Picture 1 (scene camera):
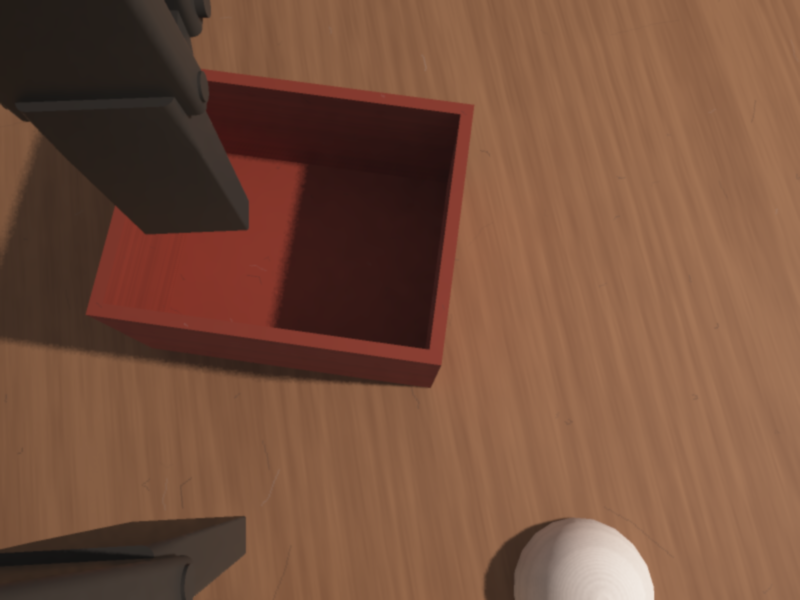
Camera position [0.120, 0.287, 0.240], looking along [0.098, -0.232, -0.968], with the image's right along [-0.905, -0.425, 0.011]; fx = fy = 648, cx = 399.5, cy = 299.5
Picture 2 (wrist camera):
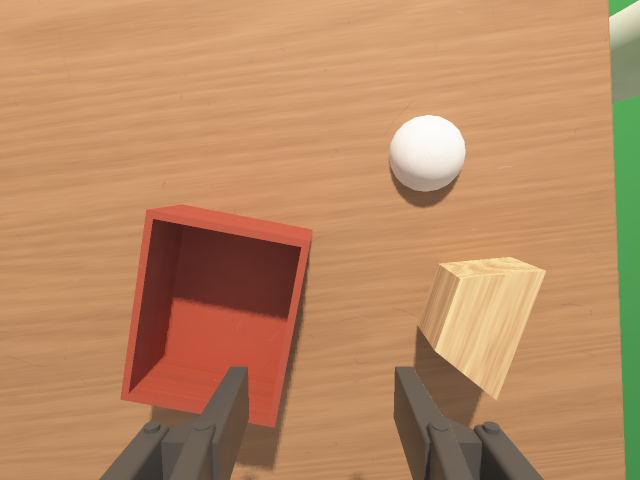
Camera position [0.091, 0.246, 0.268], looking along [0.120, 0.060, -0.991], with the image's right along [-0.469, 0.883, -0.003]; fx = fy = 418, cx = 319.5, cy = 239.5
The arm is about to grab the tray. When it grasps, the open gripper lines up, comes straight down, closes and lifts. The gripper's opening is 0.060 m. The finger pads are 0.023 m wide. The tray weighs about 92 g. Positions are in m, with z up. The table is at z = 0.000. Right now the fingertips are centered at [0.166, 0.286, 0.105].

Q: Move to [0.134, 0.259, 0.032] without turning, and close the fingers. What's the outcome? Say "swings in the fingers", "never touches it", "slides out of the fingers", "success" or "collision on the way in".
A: success

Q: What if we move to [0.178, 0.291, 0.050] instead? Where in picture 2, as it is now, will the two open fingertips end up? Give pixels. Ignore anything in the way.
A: [265, 363] and [374, 363]

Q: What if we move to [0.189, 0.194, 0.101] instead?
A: [30, 335] and [174, 335]

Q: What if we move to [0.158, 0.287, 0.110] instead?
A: [259, 382] and [410, 382]

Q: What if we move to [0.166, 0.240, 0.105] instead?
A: [148, 343] and [296, 343]

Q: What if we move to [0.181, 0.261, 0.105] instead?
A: [179, 396] and [324, 396]

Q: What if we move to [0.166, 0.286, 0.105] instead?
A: [249, 391] and [394, 391]

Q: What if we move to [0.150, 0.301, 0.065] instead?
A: [303, 339] and [421, 339]
